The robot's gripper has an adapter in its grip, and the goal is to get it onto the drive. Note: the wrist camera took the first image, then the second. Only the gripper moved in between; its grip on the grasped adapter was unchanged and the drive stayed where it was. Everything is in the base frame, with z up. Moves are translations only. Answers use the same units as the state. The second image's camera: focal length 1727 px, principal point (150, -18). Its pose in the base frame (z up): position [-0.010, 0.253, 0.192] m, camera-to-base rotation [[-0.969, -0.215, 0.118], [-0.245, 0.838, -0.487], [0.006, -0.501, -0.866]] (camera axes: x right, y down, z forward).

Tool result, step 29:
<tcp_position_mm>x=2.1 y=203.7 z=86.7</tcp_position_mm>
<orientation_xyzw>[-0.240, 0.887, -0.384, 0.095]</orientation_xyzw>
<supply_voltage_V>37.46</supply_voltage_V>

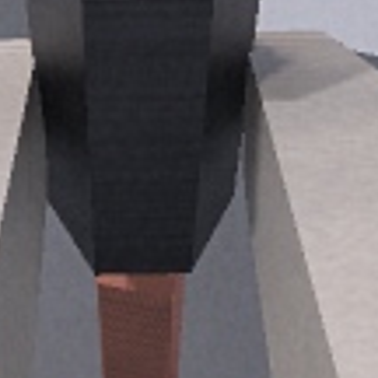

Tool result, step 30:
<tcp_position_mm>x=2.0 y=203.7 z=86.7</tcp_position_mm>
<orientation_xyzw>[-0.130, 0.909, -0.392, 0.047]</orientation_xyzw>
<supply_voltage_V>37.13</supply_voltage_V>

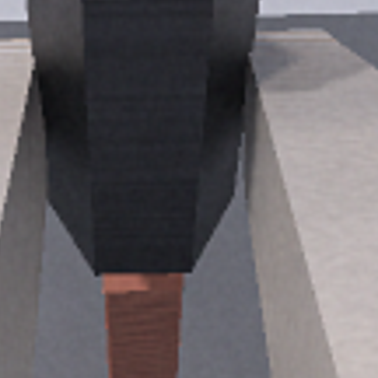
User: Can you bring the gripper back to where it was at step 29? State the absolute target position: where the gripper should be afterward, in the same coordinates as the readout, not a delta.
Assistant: x=2.1 y=203.7 z=86.7
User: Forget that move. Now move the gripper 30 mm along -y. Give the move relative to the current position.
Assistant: x=0.0 y=-30.0 z=0.0
